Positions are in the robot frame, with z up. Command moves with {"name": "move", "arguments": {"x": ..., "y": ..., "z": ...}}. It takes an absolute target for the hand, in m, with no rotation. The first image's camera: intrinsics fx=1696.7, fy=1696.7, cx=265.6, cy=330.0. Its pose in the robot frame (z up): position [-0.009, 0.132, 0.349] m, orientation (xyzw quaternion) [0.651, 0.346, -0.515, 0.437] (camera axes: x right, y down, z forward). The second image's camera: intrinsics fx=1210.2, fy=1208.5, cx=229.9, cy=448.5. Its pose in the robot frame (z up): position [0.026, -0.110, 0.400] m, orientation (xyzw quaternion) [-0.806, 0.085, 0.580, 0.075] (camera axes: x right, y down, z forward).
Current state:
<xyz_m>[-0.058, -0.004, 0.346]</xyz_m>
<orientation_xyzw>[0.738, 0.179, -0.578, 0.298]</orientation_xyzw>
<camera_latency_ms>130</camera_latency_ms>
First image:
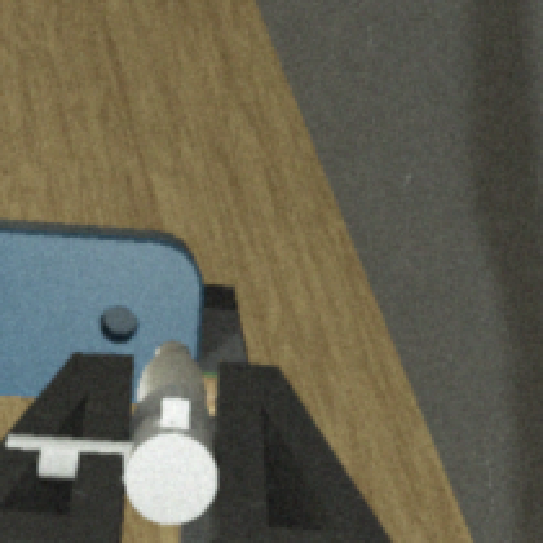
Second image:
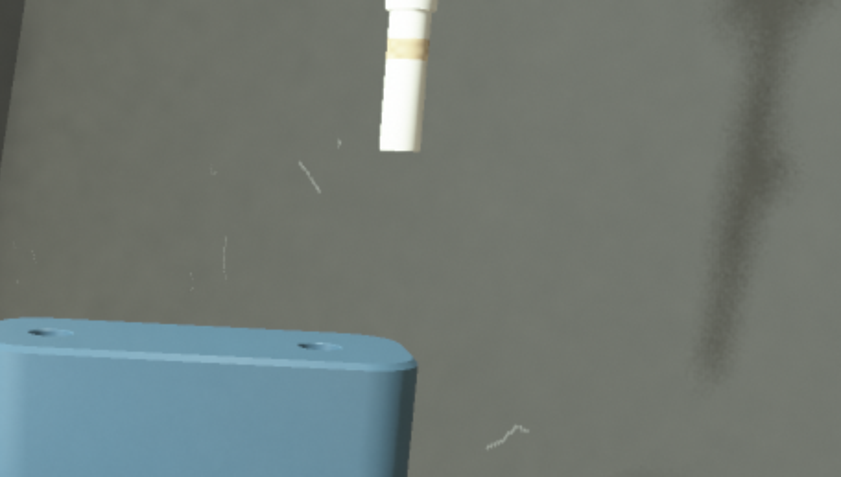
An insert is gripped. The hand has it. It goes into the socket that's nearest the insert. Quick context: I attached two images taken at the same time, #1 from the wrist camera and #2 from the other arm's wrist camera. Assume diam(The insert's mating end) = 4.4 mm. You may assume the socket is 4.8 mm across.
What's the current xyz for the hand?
[-0.058, -0.004, 0.346]
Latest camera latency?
130 ms
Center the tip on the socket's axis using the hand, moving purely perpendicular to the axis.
{"name": "move", "arguments": {"x": -0.061, "y": -0.003, "z": 0.352}}
